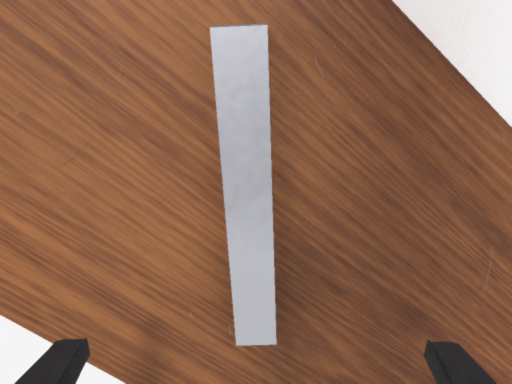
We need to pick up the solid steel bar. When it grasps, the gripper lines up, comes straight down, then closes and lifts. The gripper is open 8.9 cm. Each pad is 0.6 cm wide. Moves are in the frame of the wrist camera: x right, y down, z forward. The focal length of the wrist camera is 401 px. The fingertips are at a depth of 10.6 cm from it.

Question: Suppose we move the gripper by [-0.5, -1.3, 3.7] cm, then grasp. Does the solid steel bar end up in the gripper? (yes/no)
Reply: no
